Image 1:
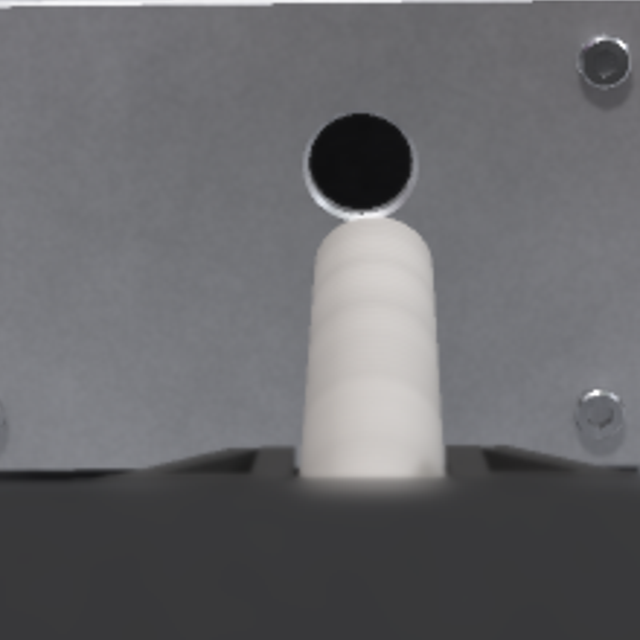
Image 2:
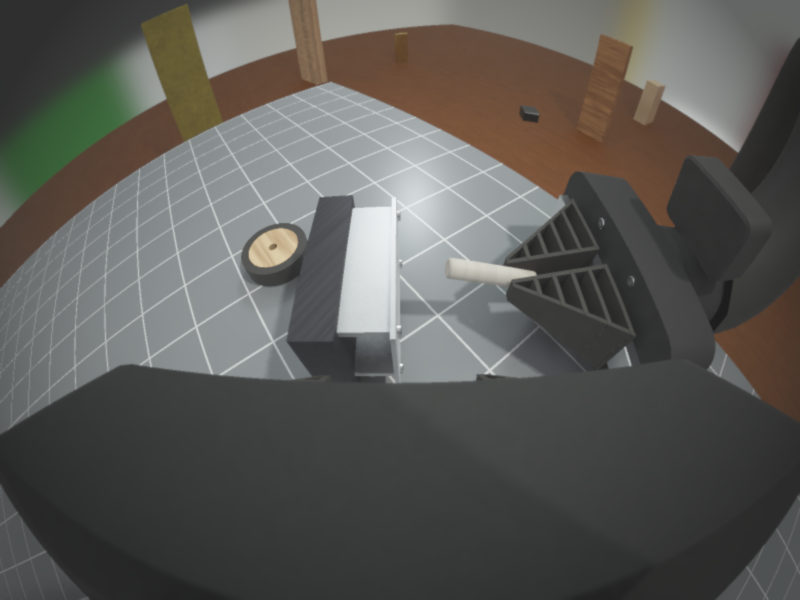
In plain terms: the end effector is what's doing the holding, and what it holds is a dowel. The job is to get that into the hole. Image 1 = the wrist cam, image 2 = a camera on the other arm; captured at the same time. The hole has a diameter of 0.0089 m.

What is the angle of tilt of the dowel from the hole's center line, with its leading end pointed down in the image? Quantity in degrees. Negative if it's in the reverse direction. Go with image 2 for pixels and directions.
-9
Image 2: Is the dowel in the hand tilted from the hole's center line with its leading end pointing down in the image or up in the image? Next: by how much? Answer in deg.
Up, 9 degrees
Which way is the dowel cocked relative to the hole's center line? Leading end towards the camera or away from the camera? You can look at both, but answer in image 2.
Towards
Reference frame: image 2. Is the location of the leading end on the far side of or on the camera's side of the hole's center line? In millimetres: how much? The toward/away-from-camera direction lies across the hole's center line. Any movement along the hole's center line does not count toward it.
Far side, 2 mm
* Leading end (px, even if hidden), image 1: (373, 263)
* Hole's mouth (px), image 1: (360, 165)
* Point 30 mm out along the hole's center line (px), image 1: (360, 280)
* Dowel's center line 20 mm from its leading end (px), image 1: (372, 430)
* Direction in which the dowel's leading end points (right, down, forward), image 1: [0.02, -0.39, 0.92]
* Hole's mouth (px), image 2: (398, 267)
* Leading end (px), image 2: (447, 267)
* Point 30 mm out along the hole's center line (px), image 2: (473, 266)
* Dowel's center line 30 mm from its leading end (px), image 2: (512, 277)
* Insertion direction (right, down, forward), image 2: [-1.00, 0.02, 0.03]
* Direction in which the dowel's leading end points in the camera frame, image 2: [-0.98, -0.12, -0.15]
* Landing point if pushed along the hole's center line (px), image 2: (398, 268)
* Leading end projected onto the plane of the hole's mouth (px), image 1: (372, 190)
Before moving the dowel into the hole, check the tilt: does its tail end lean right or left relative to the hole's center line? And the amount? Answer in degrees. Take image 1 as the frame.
Left, 1 degree
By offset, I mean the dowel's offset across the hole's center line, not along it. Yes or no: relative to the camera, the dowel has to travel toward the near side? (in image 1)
Yes
